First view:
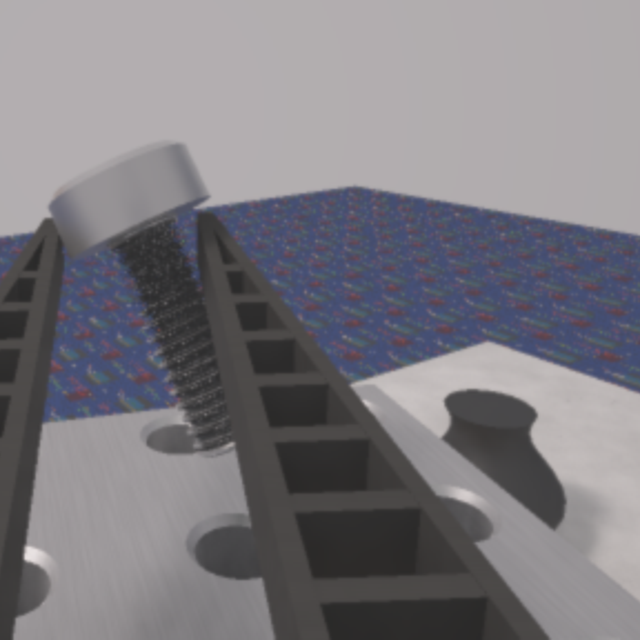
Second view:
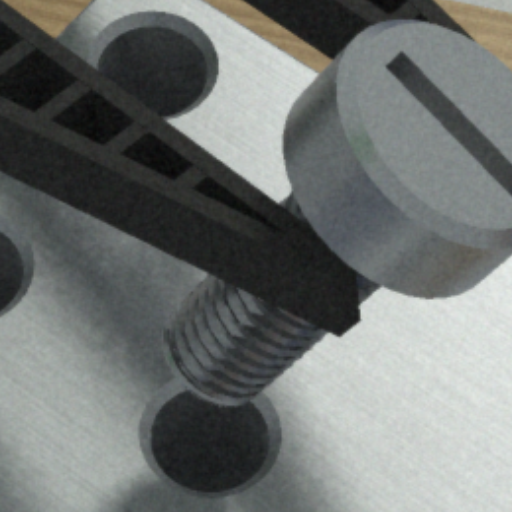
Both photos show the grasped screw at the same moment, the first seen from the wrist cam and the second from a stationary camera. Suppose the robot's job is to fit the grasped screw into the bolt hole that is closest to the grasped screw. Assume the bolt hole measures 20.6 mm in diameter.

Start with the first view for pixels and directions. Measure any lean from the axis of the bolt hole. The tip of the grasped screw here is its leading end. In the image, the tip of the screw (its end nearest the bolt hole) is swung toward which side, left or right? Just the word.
right
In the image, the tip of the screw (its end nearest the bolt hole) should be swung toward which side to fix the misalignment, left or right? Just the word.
left
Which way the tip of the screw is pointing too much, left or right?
It points too much to the right.
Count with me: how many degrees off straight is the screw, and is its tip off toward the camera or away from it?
14.2 degrees, toward the camera.
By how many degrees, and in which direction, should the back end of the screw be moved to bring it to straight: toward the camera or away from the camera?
14.2°, toward the camera
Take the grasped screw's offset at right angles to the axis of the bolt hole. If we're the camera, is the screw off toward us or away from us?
toward us
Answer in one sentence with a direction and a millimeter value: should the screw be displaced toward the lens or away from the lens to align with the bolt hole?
It should be displaced 1 mm away from the lens.
